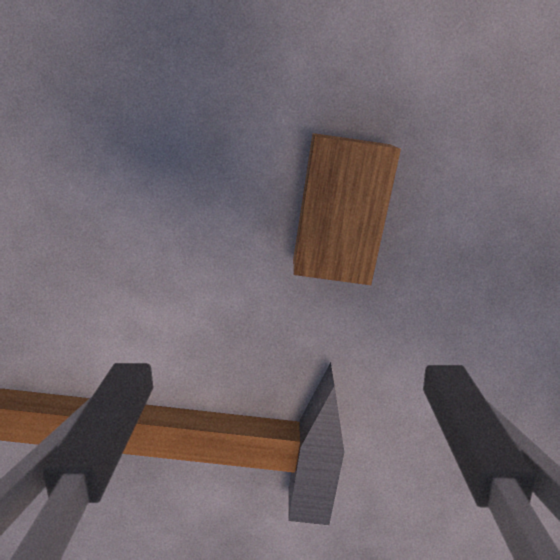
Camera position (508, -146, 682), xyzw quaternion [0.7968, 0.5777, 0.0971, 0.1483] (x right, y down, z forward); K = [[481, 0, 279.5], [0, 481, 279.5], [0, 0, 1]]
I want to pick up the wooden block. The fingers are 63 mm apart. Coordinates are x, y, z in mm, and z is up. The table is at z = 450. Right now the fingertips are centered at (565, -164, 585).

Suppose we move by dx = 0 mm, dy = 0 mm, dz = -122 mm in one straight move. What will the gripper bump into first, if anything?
The wooden block

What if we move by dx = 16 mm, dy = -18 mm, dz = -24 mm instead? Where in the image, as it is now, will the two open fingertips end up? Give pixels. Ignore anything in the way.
(138, 393) and (351, 394)

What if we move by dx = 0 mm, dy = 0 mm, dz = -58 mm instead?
(197, 286) and (379, 286)

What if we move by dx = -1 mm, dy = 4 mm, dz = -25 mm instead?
(188, 320) and (414, 321)

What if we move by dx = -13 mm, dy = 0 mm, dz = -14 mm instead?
(146, 304) and (397, 305)

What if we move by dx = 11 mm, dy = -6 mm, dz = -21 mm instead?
(168, 373) and (392, 374)

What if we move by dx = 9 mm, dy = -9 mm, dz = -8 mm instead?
(144, 396) and (389, 398)

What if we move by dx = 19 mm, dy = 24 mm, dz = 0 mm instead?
(277, 416) and (541, 418)
